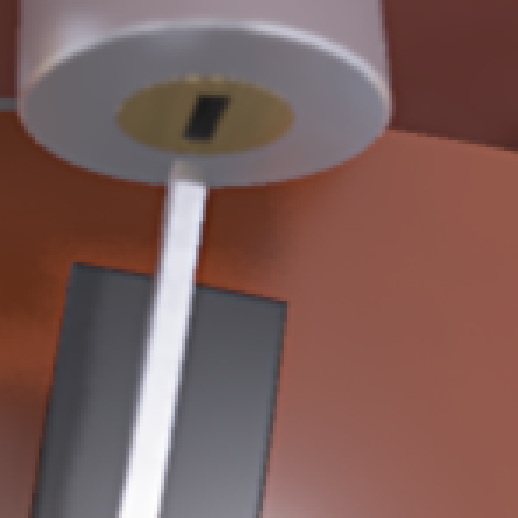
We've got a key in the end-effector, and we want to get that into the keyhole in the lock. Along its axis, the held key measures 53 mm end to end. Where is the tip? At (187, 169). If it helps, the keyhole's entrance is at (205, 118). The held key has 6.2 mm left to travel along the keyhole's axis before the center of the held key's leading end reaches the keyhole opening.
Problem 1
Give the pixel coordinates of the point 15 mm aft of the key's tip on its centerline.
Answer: (159, 353)
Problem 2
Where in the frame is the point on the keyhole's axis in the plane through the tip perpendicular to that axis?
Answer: (207, 186)
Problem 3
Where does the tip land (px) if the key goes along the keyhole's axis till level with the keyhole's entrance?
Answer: (185, 100)
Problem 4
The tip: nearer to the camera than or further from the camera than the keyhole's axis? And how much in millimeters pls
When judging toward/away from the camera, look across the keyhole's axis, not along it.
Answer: nearer, 3 mm
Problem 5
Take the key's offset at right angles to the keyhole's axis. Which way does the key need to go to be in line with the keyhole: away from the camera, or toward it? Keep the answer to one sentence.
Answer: It needs to go away from the camera.
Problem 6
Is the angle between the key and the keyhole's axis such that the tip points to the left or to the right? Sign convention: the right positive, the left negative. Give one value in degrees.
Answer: 9
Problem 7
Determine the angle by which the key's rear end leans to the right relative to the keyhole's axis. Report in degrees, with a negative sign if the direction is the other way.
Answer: -9
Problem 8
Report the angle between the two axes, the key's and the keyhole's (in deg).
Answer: 9 degrees
